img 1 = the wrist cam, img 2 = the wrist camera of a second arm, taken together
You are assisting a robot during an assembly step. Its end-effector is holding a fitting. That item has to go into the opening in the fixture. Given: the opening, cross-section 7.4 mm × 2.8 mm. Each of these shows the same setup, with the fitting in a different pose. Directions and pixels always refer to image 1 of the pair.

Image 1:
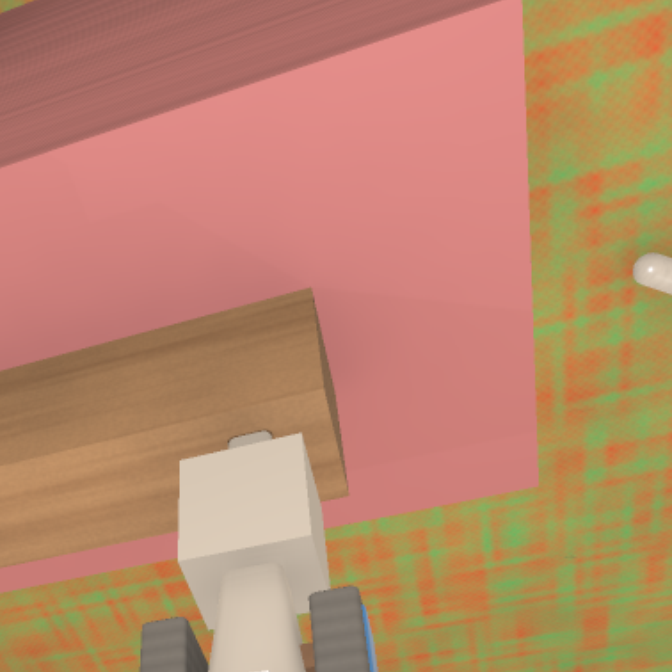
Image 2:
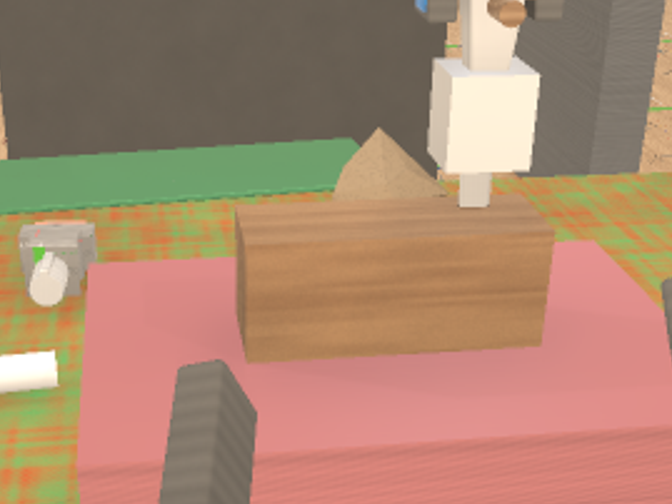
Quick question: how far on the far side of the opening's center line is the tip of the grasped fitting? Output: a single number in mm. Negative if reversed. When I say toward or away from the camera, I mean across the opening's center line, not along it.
0.0
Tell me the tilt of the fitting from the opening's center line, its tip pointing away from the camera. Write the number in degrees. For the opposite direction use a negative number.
0

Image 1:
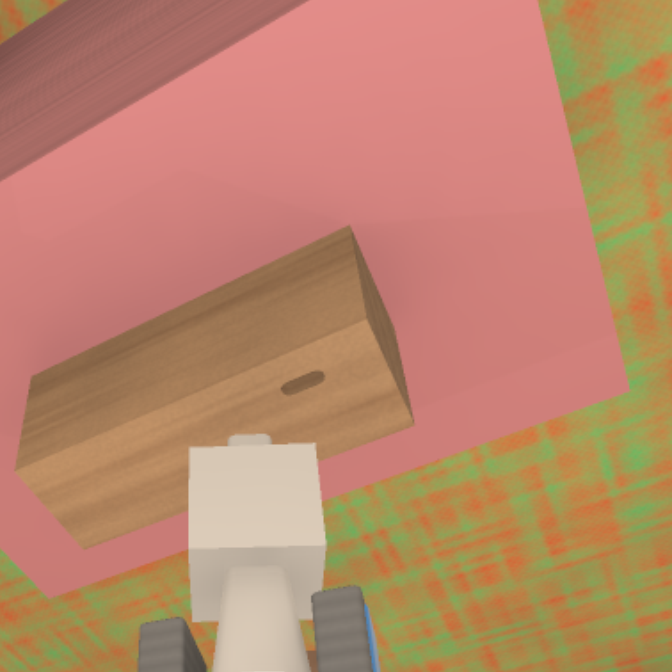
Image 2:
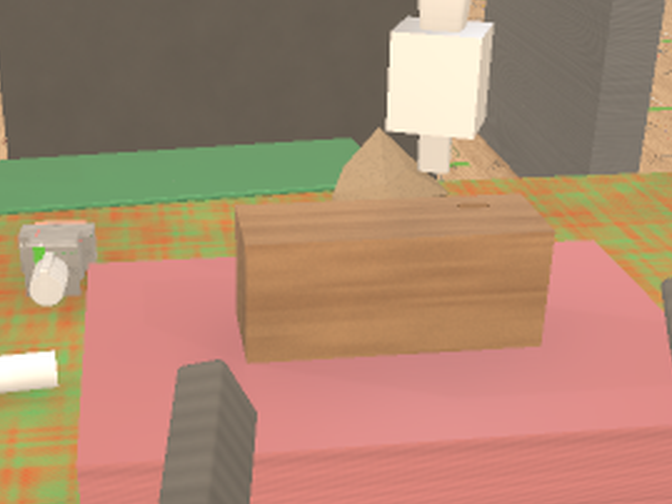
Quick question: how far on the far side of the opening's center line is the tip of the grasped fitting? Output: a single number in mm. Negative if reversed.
3.5
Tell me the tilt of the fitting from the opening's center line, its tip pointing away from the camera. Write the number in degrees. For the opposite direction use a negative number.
0

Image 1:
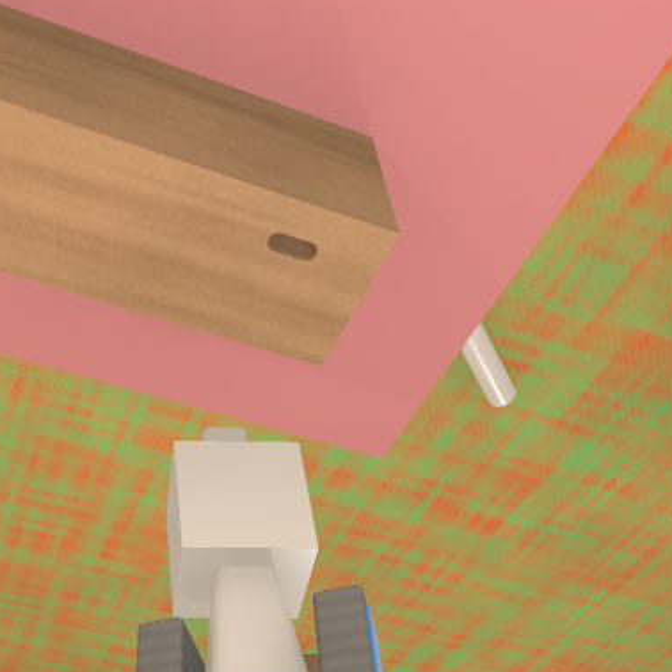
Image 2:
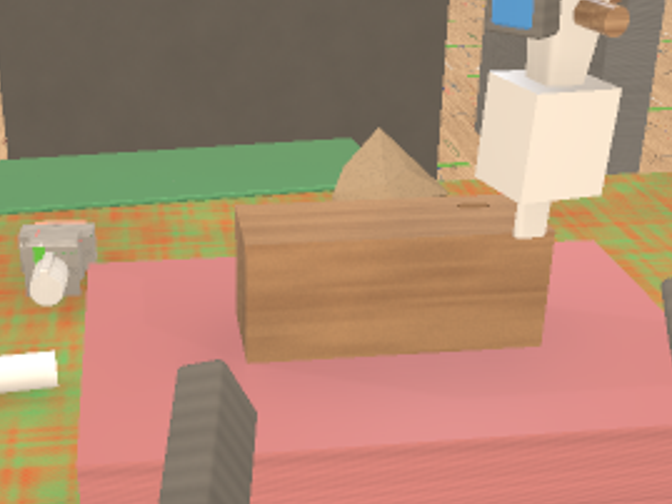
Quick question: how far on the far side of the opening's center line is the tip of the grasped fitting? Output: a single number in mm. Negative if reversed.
27.8
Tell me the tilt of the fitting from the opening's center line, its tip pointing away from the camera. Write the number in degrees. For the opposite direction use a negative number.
-2

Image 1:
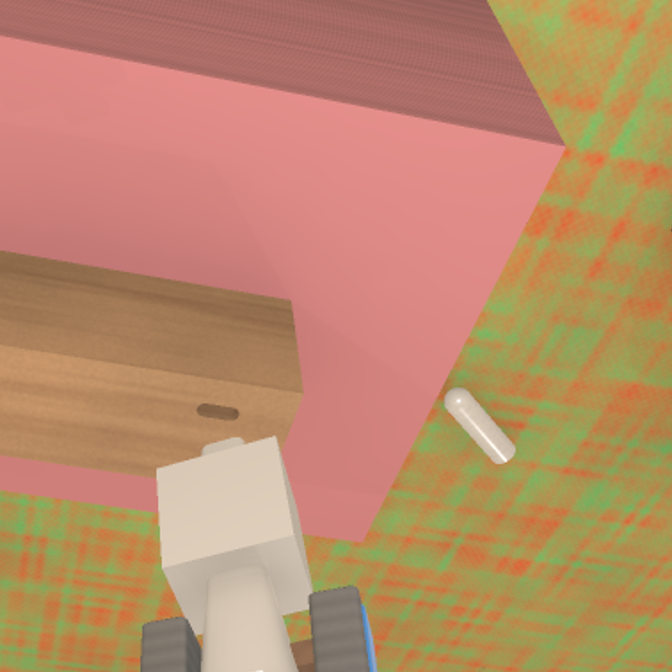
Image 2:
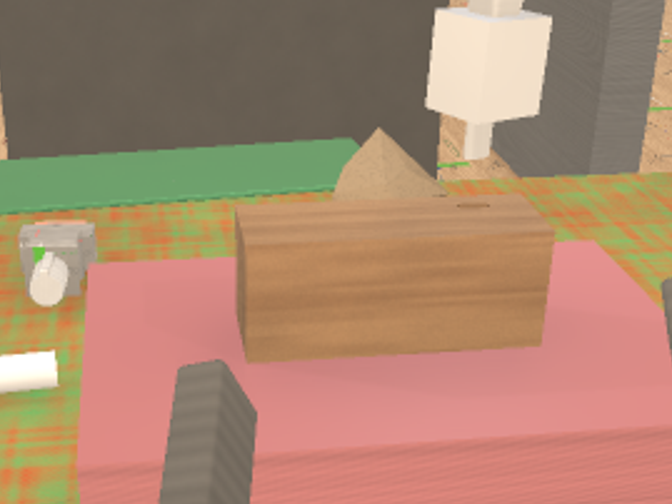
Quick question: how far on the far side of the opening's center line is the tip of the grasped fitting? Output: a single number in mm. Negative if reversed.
-1.6
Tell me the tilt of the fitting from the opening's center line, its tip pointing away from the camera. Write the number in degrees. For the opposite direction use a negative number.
1

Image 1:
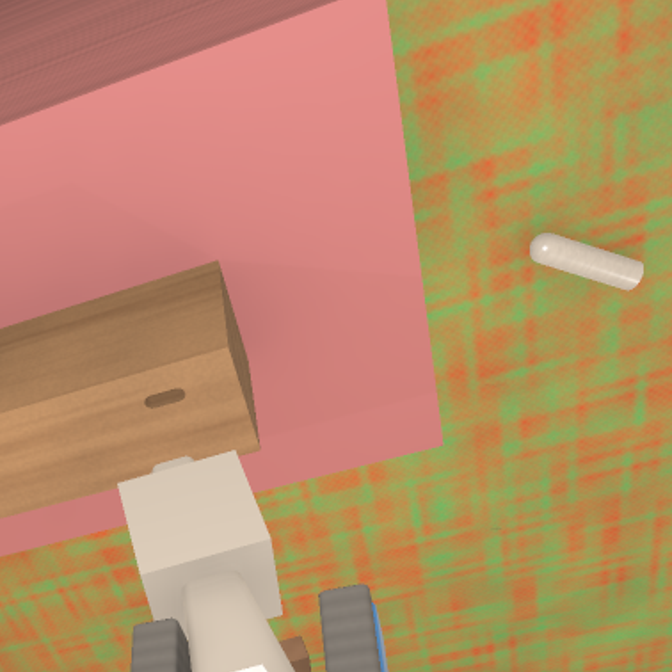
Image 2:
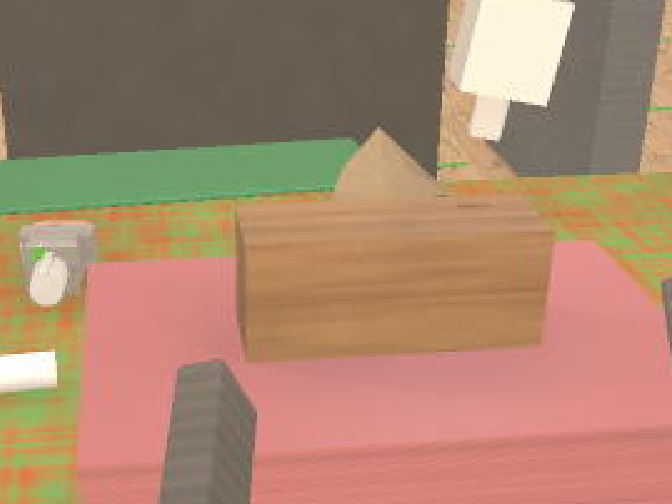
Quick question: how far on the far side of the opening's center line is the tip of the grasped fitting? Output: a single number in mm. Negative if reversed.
1.4
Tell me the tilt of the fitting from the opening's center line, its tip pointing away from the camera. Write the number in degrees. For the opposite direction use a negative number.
3
